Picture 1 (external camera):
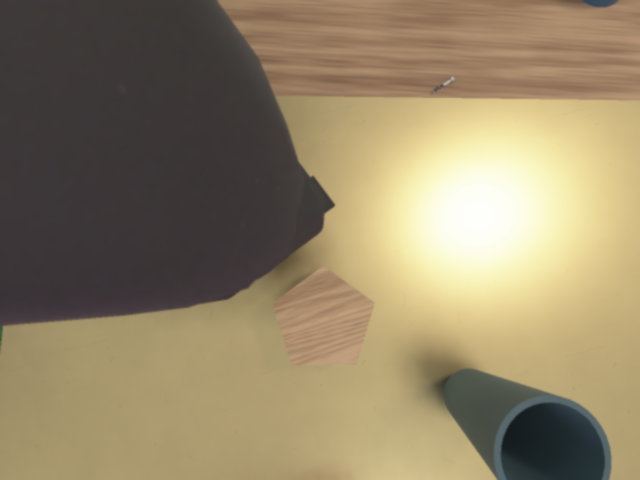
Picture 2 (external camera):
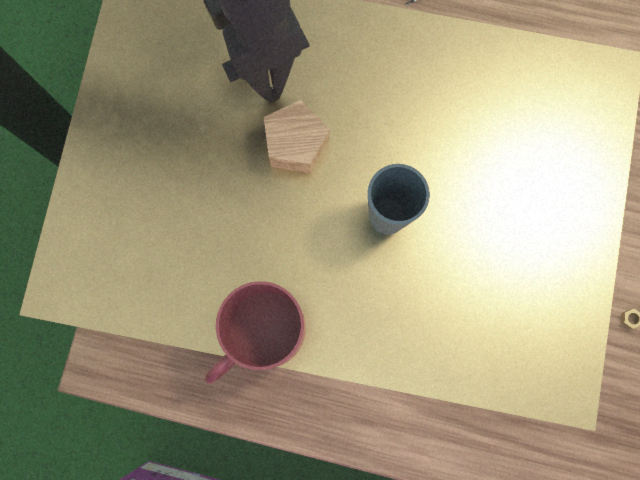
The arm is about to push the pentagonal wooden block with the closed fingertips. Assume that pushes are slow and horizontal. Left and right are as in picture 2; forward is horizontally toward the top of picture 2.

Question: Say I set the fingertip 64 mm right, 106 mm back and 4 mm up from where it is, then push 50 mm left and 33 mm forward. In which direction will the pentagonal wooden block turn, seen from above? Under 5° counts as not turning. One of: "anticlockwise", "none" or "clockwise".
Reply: clockwise
